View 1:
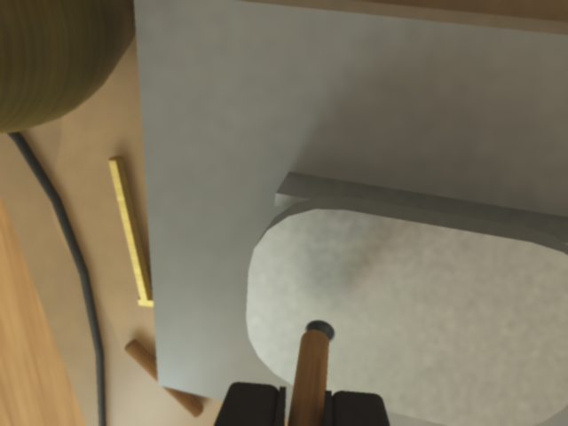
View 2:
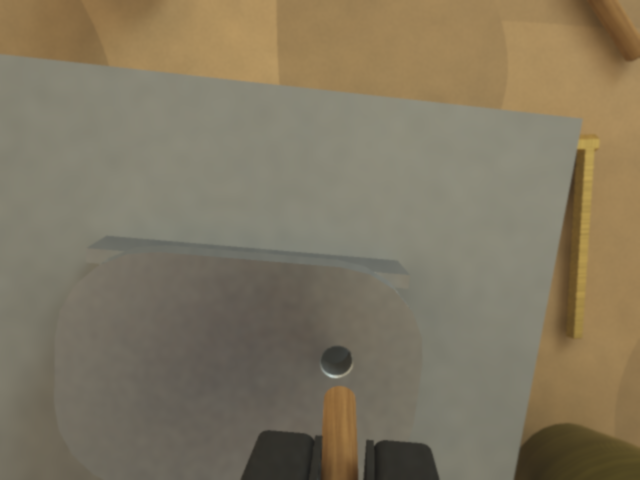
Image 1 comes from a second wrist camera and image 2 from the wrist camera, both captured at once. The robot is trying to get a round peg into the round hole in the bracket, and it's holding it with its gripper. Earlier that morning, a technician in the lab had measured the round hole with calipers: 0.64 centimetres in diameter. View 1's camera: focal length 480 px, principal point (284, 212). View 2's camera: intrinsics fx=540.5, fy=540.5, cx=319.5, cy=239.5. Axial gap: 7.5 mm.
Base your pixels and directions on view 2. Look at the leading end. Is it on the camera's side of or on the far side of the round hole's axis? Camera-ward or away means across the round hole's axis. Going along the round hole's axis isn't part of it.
far side
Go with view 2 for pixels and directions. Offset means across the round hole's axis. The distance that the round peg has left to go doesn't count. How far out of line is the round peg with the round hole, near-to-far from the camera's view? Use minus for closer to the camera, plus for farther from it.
+4.0 mm
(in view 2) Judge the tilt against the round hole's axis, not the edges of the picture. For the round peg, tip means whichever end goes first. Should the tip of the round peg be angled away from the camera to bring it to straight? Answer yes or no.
yes
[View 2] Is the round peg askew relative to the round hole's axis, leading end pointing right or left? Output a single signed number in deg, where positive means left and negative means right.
-7
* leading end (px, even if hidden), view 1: (315, 340)
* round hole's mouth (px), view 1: (320, 332)
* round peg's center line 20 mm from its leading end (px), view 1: (307, 408)
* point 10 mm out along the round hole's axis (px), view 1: (312, 363)
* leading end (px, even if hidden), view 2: (339, 398)
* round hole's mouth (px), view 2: (336, 361)
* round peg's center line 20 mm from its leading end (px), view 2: (338, 471)
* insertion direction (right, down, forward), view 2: [-0.06, -0.20, 0.98]
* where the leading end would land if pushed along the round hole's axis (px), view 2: (336, 380)
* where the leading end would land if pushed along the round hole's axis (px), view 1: (320, 318)
